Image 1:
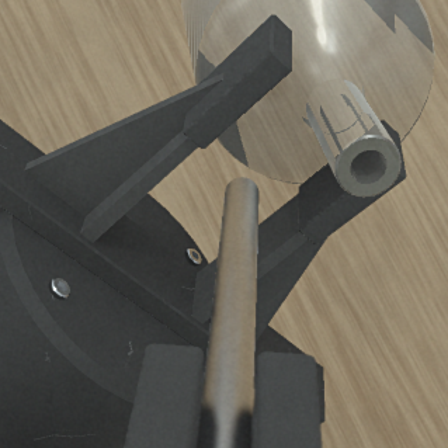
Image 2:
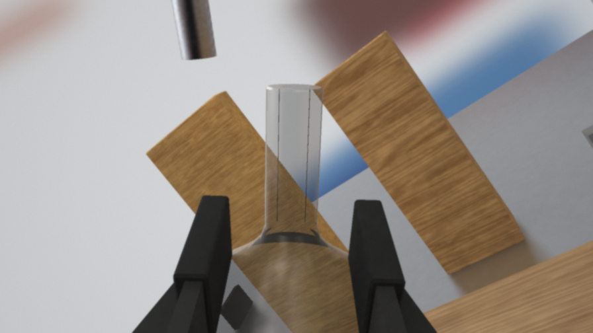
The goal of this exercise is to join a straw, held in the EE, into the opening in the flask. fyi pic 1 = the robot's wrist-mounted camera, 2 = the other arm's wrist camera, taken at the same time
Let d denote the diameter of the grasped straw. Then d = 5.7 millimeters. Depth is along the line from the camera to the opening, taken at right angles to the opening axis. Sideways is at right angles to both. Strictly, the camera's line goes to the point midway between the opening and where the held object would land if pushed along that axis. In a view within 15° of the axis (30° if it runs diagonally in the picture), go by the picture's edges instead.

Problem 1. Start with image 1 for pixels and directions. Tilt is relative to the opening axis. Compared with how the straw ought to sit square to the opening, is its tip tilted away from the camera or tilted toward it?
Away from the camera

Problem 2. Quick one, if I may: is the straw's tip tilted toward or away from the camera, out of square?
Away

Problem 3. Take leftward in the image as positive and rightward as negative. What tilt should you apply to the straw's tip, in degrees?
6°

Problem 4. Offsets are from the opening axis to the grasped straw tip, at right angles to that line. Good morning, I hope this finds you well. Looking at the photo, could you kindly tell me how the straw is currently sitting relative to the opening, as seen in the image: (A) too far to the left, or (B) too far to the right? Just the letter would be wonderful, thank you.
A

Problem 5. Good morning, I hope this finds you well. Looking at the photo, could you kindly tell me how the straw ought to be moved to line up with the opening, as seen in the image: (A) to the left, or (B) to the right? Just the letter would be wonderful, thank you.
B
